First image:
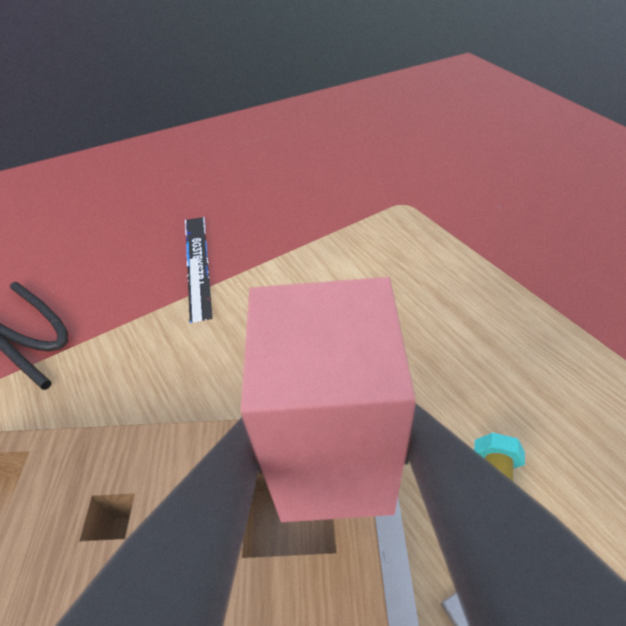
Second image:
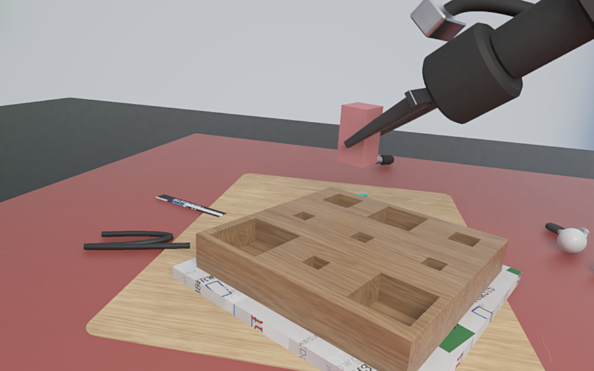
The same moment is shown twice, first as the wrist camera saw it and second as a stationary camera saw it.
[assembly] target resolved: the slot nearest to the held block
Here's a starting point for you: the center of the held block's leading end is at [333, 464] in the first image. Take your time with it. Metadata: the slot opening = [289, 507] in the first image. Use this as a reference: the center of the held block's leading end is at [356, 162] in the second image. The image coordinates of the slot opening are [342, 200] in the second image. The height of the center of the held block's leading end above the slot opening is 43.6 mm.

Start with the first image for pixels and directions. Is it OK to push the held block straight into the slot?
Not yet. Tilt the held block's top 2.2 deg right, pivoting on its bottom. Shift the held block 17.1 mm left and 4.2 mm to the far side. Then guide it straight in.
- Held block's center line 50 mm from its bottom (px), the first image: [326, 377]
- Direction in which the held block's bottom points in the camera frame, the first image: [0.07, 0.66, 0.75]
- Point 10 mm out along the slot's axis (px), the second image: [343, 192]
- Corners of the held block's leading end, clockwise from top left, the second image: [336, 161], [352, 156], [376, 162], [361, 168]
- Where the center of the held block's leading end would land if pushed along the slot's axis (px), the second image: [353, 197]
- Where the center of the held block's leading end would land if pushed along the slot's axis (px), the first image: [333, 513]
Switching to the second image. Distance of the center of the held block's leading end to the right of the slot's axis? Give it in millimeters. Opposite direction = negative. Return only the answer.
11.8
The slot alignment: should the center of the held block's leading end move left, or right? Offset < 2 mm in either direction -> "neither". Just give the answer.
Left
